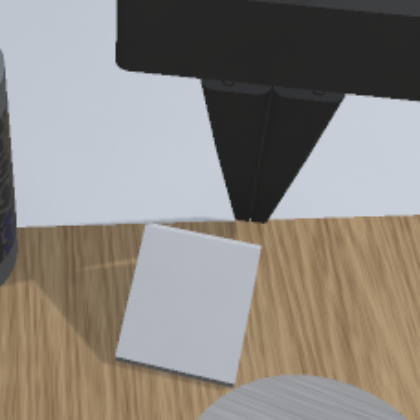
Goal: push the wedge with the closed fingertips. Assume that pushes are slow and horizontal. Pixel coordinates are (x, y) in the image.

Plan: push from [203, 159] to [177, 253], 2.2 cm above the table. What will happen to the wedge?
It slides, and turns counterclockwise by about 10° (seen from above).
